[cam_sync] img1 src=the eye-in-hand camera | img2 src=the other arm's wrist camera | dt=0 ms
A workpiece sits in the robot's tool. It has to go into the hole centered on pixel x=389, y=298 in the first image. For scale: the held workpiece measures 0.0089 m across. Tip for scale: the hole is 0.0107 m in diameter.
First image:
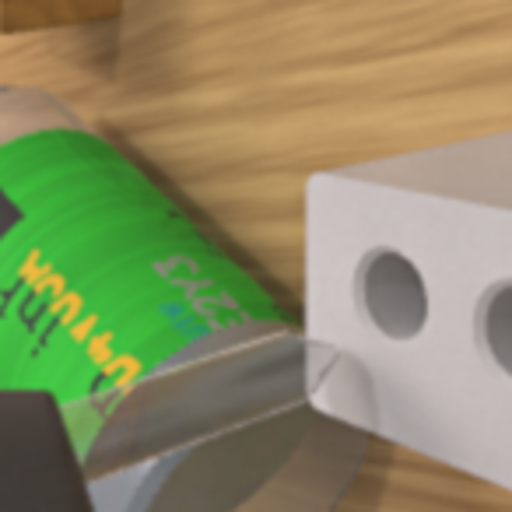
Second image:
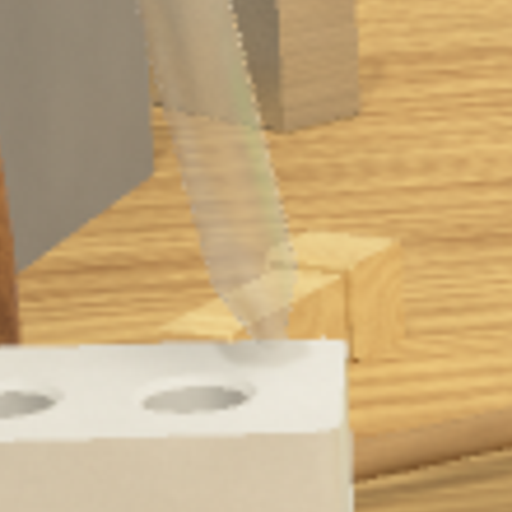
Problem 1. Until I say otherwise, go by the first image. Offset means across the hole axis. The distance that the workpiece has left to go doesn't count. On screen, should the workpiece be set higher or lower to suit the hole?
higher
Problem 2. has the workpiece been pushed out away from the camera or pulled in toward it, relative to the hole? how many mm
pushed out away from the camera, 10 mm
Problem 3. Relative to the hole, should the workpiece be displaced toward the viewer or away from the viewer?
Toward the viewer
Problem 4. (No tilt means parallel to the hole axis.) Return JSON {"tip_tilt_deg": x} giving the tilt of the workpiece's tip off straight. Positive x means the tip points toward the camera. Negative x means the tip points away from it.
{"tip_tilt_deg": -11}
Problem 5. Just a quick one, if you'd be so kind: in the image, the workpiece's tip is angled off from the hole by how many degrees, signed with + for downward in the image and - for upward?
-2°
